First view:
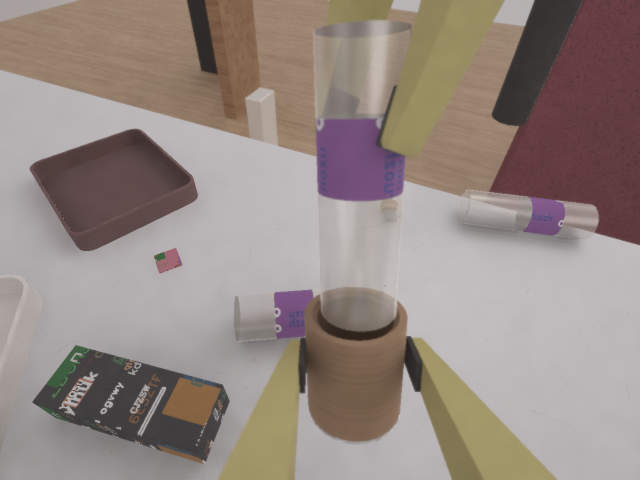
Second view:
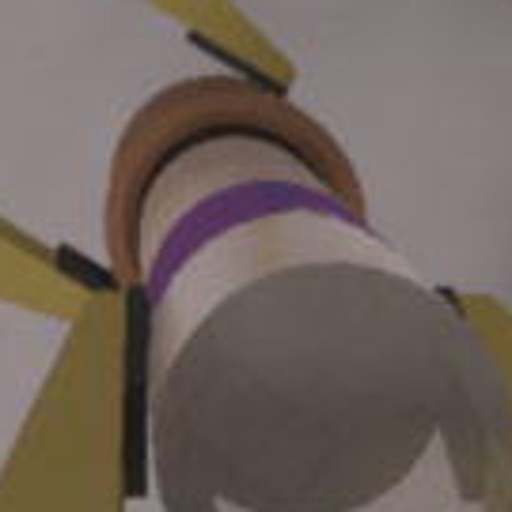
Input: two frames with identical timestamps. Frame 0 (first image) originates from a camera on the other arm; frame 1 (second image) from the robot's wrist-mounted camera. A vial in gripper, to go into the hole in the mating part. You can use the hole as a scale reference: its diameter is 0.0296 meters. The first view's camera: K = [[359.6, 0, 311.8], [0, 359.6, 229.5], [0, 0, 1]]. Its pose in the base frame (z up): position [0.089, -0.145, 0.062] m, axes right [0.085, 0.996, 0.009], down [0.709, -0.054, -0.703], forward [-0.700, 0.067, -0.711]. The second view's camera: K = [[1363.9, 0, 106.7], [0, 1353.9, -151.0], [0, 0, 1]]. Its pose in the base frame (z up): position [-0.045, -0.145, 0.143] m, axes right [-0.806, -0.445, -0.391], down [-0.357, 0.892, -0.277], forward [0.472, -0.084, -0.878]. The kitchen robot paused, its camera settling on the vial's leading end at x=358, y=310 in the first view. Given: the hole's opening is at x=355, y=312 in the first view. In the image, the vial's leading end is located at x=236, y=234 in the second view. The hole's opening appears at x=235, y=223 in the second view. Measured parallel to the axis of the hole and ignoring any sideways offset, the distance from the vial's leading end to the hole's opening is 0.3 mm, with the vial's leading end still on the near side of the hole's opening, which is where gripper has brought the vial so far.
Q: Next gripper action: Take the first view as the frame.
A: Move the vial 1 mm left and 1 mm to the near side. Then push it straight in.
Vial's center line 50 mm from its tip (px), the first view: x=359, y=184
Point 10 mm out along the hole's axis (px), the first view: x=355, y=290
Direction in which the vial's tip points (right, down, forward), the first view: [0.03, 0.94, 0.35]
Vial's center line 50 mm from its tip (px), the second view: x=272, y=312
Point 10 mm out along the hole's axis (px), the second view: x=240, y=235
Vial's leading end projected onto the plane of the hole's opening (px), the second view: x=236, y=234
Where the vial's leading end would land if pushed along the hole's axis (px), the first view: x=358, y=311
